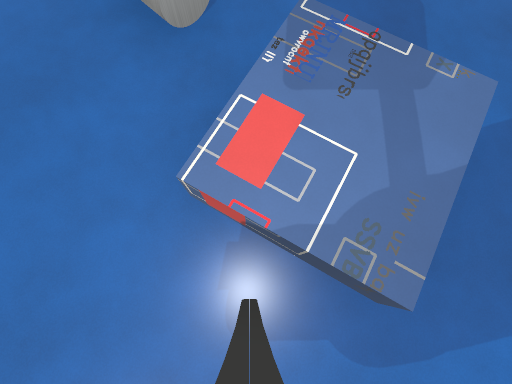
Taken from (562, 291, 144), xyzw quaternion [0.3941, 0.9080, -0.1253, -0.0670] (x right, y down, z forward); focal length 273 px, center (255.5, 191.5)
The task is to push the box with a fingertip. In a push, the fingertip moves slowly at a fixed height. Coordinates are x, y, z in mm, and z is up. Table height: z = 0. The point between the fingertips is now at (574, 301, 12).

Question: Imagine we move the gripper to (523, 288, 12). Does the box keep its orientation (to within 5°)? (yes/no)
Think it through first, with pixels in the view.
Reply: The push goes from (249, 308) to (300, 207).
In the view, it goes mostly up.
The center of mass is at (337, 141).
The push's line passes through the center of mass.
Pushing up, through the center of mass, slides it with almost no turn.
Answer: yes

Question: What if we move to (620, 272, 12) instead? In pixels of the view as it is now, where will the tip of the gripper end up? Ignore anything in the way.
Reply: (126, 344)

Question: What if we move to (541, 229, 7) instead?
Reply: (193, 160)
